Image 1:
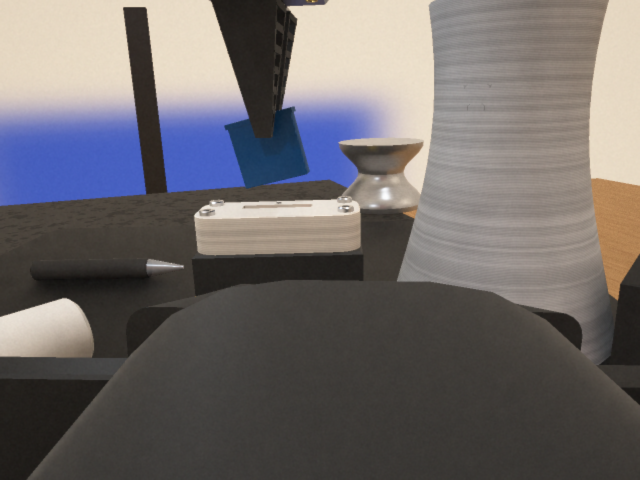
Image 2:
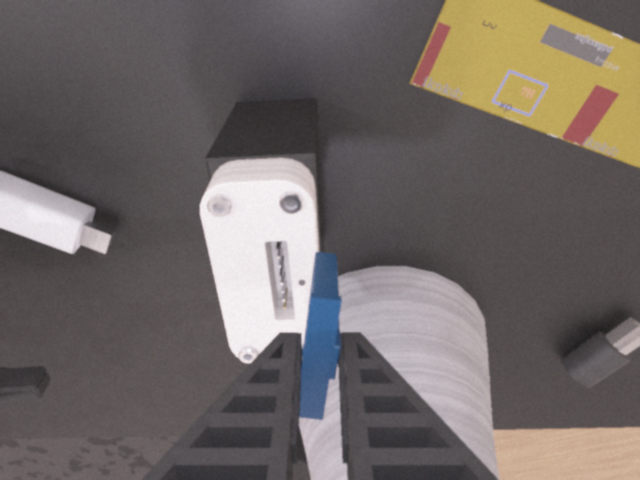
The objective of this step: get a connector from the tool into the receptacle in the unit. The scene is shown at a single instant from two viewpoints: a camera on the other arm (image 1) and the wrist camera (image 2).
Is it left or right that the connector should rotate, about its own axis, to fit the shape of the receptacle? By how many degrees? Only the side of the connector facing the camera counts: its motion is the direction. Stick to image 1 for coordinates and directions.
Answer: right, 10 deg
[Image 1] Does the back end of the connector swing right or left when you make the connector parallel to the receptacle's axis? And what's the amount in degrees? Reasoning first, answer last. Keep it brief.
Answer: Leading end at (277, 180)
10 mm back along its center line: (271, 156)
If it were straight, that would be at (276, 155)
The difference has a component of 5.6 px left
At about 2.48 px/mm, that's 5.6 / 2.48 = 2.3 mm
Its back end leans asin(2.3 / 10) = 13° that way, so its leading end points right
Answer: right, 13 deg
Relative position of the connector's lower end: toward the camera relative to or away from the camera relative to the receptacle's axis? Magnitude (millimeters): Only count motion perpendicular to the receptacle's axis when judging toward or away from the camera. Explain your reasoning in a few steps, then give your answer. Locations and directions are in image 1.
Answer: Image 1: leading end at (277, 180), receptacle at (277, 206)
Image 2: leading end at (319, 300), receptacle at (280, 283)
Let g be the gap along the axis, d the offset away from image 1's camera, and s the offset to the right in image 1
s ≈ 0.7 mm
In image 1 it looks 10.5 mm out along the axis: 0.98 g + 0.2 d = 10.5
In image 2 it looks 10.4 mm across the axis (right is positive): 0.96 d + 0.29 s = 10.4
Solving: g = 8.5 mm, d = 10.6 mm
Answer: away, 10.6 mm
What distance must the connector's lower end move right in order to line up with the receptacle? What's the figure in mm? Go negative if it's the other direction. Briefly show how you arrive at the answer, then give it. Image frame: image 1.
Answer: Leading end at (277, 180), receptacle at (277, 206)
Gap along the axis ≈ 8.5 mm
Pushed straight in, it lands at (279, 200)
Its miss has a component of 1.8 px right
Scale that way ≈ 2.48 px/mm
Offset = 1.8 / 2.48 = 0.7 mm
Answer: -0.7
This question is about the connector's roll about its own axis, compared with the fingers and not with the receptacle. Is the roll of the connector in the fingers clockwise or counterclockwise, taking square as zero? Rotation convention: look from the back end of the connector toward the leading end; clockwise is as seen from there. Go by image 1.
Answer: clockwise
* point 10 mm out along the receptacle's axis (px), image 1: (276, 181)
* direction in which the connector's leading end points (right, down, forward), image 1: [0.26, 0.93, 0.27]
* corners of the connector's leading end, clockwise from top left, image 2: (315, 250), (337, 253), (323, 346), (303, 344)
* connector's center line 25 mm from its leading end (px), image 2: (317, 357)
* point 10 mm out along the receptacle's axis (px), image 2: (277, 307)
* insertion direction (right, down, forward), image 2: [0.00, -0.54, 0.84]
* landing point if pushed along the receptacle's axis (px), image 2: (319, 280)
